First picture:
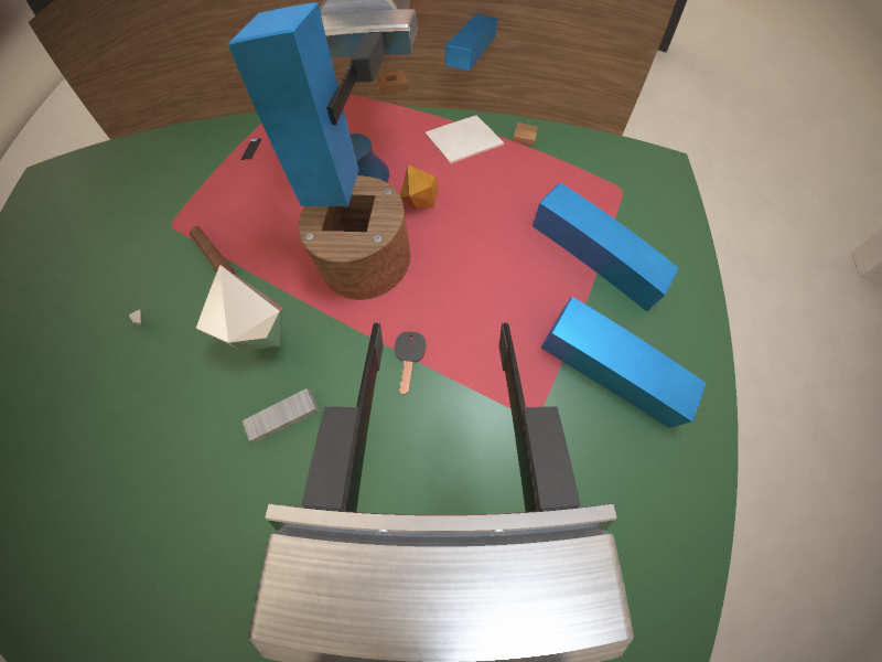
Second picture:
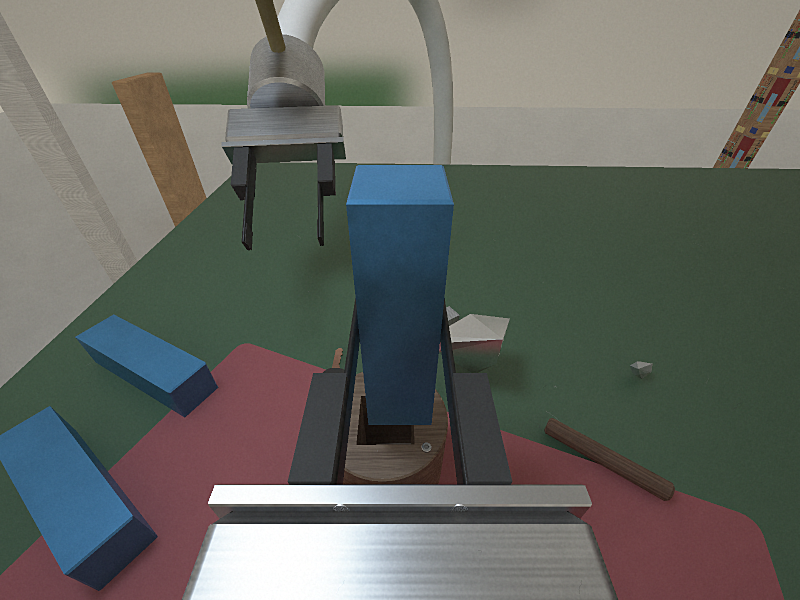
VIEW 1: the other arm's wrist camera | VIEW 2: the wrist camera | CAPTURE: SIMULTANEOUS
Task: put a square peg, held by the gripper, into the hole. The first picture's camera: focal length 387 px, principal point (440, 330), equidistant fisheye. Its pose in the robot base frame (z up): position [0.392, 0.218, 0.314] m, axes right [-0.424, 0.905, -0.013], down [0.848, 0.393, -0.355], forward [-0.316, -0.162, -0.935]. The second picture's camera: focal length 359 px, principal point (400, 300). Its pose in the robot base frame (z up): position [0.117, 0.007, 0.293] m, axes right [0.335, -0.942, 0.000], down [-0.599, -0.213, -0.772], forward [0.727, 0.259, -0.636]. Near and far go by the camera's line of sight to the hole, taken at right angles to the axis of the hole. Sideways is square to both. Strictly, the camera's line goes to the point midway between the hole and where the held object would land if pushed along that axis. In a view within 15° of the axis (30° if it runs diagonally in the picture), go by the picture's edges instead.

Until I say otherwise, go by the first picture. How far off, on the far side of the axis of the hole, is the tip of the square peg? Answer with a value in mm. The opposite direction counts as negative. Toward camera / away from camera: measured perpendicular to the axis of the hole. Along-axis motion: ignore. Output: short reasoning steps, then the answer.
The first picture: tip at (330, 188), hole at (348, 212)
The second picture: tip at (399, 399), hole at (386, 418)
Let g be the gap along the axis, d the offset away from the first picture's camera, and s the offset to the right in the first picture
s ≈ -7.1 mm
In the first picture it looks 22.9 mm out along the axis: 0.65 g + 0.76 d + 0.01 s = 22.9
In the second picture it looks 11.3 mm out along the axis: 0.53 g - 0.77 d - 0.35 s = 11.3
Solving: g = 27.0 mm, d = 7.1 mm
Answer: 7.1
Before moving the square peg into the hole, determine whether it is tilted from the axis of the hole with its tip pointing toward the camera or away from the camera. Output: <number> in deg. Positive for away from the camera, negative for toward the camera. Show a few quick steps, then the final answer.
Tip at (330, 188)
50 mm back along its center line: (313, 141)
If it were straight, that would be at (313, 141)
The difference has a component of 0.0 px away from the camera
At about 0.86 px/mm, that's 0.0 / 0.86 = 0.0 mm
Its top leans asin(0.0 / 50) = 0° that way
Answer: 0
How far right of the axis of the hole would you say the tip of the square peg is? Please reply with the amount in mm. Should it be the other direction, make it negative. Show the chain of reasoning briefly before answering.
Tip at (330, 188), hole at (348, 212)
Gap along the axis ≈ 26.9 mm
Pushed straight in, it lands at (338, 209)
Its miss has a component of 8.7 px left
Scale that way ≈ 1.21 px/mm
Offset = 8.7 / 1.21 = 7.2 mm
Answer: -7.2
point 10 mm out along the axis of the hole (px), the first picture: (346, 204)
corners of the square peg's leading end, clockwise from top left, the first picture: (315, 172), (357, 171), (347, 206), (303, 206)
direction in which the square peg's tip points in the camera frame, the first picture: [0.01, 0.35, 0.93]
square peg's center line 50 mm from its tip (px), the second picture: (399, 346)
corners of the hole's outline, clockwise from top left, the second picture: (361, 395), (412, 395), (414, 444), (356, 444)
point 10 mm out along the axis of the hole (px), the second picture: (385, 410)
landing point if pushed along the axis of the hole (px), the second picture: (399, 422)
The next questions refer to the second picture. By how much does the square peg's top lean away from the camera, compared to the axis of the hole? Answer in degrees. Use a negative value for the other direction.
0
